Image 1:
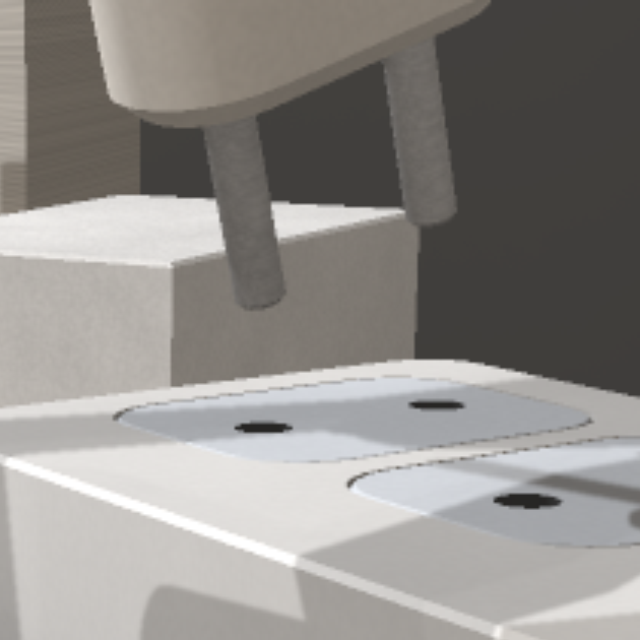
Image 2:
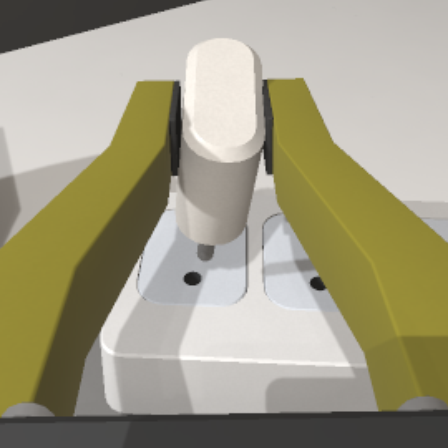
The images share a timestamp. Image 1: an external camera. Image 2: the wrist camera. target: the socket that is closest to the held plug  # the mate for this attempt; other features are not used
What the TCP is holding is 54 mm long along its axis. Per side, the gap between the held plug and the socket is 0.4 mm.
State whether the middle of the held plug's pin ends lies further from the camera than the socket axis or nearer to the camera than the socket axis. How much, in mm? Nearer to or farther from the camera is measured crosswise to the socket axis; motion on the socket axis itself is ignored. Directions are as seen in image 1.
nearer, 4.6 mm
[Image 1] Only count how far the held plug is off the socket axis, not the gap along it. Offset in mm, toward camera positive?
4.6 mm
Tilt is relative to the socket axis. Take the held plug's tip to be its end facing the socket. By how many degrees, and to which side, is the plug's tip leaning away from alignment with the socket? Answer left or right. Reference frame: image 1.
10 degrees, right
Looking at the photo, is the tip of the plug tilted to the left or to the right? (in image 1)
To the right.
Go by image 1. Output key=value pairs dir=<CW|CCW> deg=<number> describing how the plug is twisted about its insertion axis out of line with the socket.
dir=CCW deg=3
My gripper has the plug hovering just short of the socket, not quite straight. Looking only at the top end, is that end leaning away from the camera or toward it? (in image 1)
Toward the camera.
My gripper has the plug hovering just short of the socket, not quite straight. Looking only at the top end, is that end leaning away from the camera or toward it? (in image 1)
Toward the camera.
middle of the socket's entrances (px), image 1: (351, 416)
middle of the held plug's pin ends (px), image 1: (347, 259)
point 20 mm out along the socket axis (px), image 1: (358, 186)
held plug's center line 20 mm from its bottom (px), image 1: (311, 30)
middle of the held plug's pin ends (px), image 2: (205, 222)
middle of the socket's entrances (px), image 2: (195, 253)
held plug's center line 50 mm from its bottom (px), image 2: (223, 100)
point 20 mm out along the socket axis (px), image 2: (194, 198)
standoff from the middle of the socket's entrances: 14.3 mm
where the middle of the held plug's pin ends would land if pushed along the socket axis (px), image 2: (205, 262)
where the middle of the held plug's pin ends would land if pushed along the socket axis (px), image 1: (343, 426)
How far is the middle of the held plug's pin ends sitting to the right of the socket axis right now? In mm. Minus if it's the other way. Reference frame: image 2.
3.0
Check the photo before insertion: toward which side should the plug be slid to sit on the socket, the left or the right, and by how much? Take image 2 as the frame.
The left, 3.0 mm
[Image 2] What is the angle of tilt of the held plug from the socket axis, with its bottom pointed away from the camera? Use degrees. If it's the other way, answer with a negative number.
17
